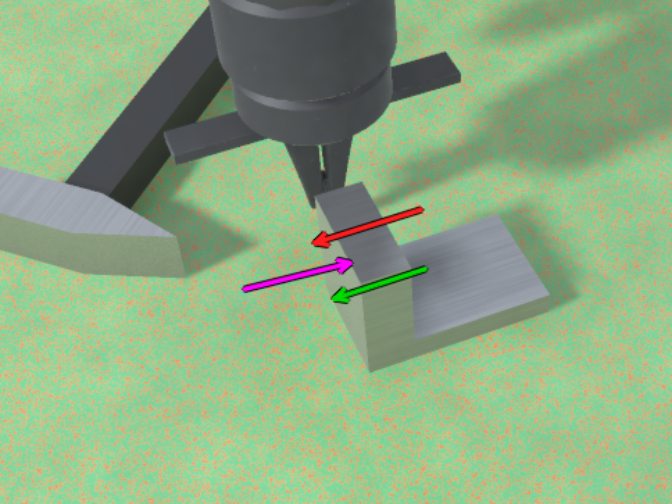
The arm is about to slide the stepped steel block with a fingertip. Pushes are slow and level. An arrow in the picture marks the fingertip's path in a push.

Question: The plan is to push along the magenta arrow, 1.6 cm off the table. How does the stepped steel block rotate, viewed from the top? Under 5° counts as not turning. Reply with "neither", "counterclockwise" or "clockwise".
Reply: clockwise
